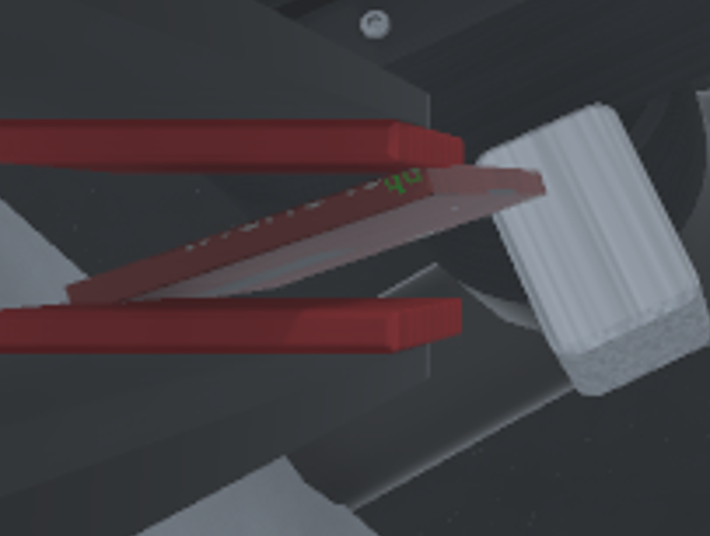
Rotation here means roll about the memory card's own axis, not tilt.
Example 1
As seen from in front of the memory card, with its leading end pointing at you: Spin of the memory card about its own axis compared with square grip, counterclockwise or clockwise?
Clockwise
